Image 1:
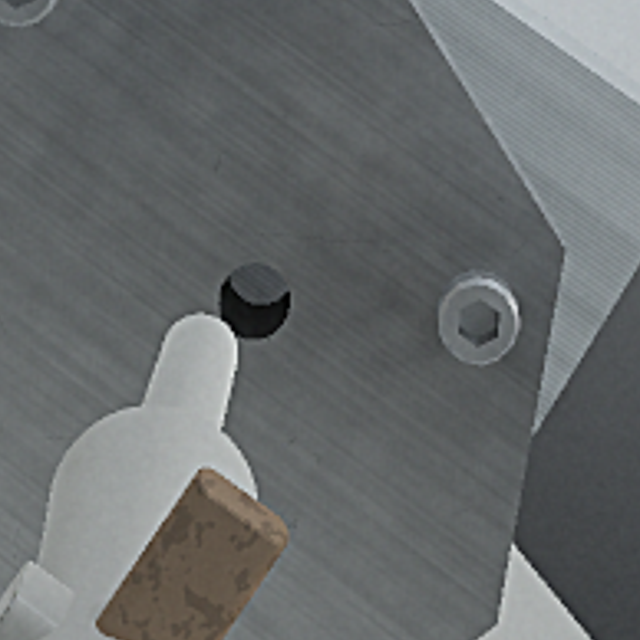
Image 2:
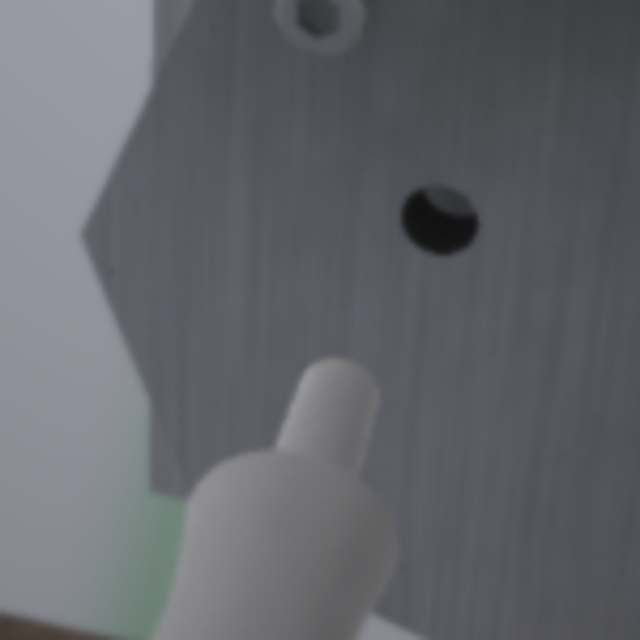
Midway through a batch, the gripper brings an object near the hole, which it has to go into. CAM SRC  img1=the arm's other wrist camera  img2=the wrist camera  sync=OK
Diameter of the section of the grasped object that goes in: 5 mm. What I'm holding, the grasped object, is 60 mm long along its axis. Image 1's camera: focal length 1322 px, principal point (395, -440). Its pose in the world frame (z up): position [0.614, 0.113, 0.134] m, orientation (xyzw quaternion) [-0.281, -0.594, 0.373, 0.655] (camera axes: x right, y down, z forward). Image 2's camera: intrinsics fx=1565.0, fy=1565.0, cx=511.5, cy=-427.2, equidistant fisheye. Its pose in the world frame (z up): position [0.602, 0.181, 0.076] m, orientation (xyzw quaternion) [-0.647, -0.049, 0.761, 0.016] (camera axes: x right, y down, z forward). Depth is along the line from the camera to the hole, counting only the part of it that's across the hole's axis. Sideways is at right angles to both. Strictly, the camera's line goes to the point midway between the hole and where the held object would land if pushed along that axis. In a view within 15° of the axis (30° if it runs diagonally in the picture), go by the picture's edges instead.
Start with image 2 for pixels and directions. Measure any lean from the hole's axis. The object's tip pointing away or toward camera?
away
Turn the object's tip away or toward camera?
toward
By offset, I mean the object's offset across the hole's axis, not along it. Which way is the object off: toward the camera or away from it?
Away from the camera, 4.3 mm.
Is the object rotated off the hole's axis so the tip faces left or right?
left
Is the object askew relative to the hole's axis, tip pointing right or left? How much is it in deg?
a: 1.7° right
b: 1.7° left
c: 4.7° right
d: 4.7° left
d
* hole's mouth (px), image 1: (254, 301)
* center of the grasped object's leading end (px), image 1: (200, 351)
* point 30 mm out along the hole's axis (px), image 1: (207, 510)
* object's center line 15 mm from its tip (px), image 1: (157, 499)
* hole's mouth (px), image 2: (439, 220)
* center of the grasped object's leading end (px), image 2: (340, 391)
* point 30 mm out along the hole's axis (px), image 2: (327, 444)
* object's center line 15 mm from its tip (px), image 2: (295, 523)
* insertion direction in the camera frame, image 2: [0.16, -0.04, 0.99]
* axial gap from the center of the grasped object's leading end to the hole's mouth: 18.7 mm
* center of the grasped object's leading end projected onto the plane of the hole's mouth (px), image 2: (407, 261)
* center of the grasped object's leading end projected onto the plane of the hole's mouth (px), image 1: (231, 249)
